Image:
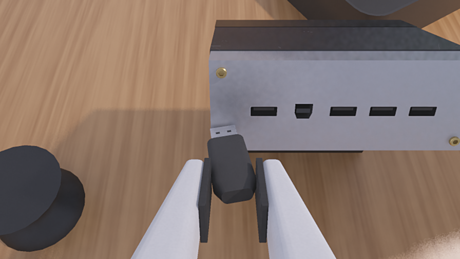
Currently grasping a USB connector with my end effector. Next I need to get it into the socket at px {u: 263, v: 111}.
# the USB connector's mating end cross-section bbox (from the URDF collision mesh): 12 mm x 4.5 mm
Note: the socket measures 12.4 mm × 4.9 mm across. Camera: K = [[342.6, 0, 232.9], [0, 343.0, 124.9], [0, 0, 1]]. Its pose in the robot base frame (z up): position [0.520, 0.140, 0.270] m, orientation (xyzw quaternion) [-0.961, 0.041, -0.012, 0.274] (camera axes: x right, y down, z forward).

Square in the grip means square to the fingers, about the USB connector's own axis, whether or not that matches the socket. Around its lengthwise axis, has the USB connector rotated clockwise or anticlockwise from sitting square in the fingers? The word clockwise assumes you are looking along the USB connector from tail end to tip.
Anticlockwise

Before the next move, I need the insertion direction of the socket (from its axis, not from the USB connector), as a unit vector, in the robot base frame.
[0.07, 0.85, -0.52]

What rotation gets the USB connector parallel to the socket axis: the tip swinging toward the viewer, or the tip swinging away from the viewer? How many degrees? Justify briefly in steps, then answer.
If it were straight, the USB connector would be seen about 28° from end-on
It's seen about 29° from end-on
Its tail end leans 29 - 28 = 1° away from the viewer, so its tip points toward the viewer
Final answer: 1° away

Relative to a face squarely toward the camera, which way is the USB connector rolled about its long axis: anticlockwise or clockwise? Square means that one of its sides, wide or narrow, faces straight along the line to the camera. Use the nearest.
Clockwise

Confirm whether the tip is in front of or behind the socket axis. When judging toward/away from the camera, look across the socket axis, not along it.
Behind

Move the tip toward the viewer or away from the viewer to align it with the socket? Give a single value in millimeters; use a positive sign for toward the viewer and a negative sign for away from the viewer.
8.4

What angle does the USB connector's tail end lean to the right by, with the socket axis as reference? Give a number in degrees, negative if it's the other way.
7

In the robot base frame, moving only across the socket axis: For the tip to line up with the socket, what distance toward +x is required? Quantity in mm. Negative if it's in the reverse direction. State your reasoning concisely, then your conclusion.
Move to the right ≈ 19.9 mm, along [1.00, -0.05, 0.05]
Move away from the viewer ≈ -8.4 mm, along [0.02, -0.52, -0.85]
x: 19.9 × 1.0 + -8.4 × 0.02 = 19.7 mm
Final answer: 19.7

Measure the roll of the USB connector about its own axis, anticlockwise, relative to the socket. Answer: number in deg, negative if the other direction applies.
6
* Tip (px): [222, 130]
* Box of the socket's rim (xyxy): [250, 106, 277, 116]
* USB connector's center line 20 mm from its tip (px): [227, 152]
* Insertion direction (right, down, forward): [0.00, -0.45, 0.89]
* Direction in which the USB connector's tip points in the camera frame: [-0.13, -0.45, 0.88]
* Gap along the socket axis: 0.9 mm
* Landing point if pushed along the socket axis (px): [222, 129]
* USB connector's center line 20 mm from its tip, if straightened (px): [221, 152]
